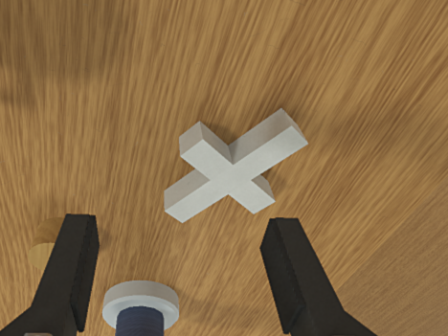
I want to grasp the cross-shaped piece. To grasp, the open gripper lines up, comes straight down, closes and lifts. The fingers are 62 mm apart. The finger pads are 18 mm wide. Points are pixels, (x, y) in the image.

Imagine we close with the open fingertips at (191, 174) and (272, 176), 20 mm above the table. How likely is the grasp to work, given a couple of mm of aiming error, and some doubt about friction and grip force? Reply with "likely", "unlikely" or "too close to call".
too close to call
